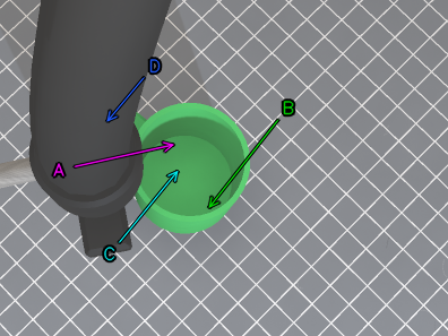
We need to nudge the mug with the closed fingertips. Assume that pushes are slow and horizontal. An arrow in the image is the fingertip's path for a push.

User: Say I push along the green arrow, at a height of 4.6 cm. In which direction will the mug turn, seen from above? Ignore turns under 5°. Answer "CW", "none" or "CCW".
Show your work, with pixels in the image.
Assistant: The push goes from [277, 120] to [209, 206].
In the image, it goes mostly down.
The center of mass is at [179, 168].
The push's line passes right of the center of mass.
Pushing down, right of the center of mass, turns it clockwise.
Answer: CW
